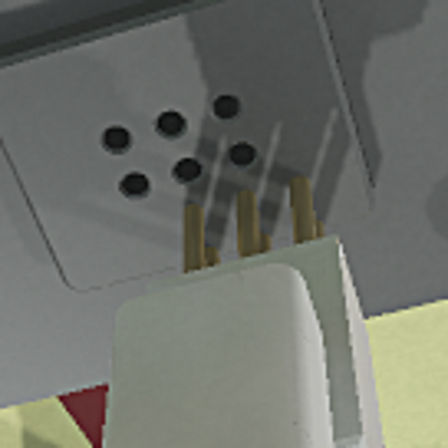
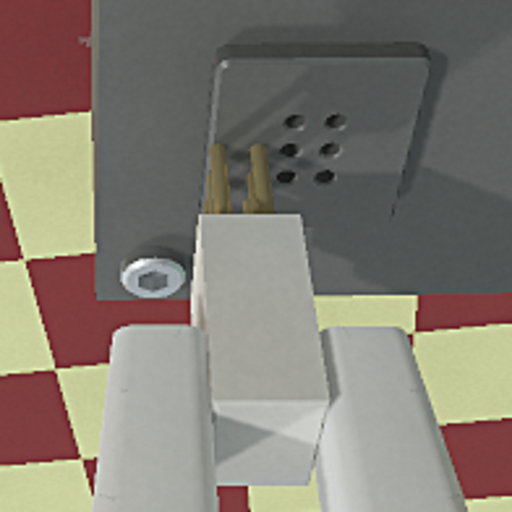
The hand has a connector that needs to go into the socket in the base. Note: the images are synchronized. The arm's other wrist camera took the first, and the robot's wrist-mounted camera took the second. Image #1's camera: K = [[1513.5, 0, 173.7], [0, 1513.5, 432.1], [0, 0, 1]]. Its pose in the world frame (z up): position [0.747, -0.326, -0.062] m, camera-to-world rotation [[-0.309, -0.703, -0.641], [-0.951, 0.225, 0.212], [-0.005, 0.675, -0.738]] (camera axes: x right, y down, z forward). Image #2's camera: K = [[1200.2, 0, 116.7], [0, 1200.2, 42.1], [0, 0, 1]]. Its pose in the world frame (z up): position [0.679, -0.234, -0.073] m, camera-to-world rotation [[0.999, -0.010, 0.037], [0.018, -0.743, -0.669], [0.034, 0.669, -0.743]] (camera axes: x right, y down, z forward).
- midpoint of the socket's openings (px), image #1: [179, 148]
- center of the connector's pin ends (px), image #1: [253, 220]
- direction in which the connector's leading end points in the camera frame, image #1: [0.00, -0.69, 0.72]
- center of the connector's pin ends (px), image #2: [234, 176]
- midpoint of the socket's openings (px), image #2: [310, 151]
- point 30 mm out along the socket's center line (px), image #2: [378, 477]
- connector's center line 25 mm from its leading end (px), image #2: [262, 437]
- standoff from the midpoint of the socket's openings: 0.2 mm
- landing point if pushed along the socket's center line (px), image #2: [234, 175]
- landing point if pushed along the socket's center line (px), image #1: [253, 218]

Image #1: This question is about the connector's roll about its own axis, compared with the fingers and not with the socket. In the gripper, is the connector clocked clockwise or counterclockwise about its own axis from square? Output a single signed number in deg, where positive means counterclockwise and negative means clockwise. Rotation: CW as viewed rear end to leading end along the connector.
0

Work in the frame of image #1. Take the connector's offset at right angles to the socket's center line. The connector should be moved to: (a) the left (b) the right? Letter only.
a

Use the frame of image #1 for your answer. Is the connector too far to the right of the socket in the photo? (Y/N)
Y

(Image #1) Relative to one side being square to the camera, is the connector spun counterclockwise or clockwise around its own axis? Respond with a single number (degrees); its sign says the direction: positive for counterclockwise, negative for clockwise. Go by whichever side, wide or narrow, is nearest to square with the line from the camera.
+13

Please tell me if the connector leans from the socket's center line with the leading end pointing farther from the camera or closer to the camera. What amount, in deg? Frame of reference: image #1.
closer, 1 deg

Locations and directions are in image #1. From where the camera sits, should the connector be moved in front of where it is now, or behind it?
in front

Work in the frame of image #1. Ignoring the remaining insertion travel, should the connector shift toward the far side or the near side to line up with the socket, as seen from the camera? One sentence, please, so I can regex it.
It should shift toward the near side.
